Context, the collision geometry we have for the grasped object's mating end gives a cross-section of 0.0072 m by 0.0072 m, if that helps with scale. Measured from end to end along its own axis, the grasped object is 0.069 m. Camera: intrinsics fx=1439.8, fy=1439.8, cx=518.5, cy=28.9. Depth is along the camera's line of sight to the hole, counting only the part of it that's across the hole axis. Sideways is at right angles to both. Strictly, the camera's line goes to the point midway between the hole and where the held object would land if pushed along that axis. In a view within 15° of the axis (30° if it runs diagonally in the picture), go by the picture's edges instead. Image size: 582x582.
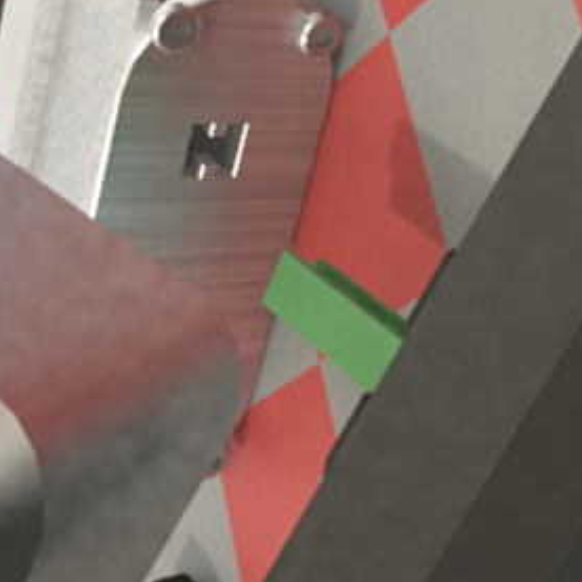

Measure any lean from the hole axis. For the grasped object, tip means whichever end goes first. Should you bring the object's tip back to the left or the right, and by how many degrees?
The right, 6°

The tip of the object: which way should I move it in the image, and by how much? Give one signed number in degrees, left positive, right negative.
-6°

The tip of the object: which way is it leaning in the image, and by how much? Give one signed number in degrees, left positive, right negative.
6°

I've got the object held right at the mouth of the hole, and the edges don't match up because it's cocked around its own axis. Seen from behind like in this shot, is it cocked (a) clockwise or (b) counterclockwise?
a

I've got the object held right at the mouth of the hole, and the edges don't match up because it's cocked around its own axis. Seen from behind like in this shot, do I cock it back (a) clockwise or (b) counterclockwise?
b

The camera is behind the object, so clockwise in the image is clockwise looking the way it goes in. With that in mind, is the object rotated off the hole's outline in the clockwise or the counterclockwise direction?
It's rotated off in the clockwise direction.

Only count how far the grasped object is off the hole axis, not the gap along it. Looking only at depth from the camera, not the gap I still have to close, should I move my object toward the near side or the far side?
Toward the near side.

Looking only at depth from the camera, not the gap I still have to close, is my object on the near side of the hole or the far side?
It's on the far side.

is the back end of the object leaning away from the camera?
no

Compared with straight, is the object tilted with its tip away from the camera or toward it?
It's tilted with its tip away from the camera.

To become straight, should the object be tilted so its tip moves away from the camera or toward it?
It should be tilted so its tip moves toward the camera.

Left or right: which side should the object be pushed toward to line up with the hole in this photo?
right

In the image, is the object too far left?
Yes

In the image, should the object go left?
No
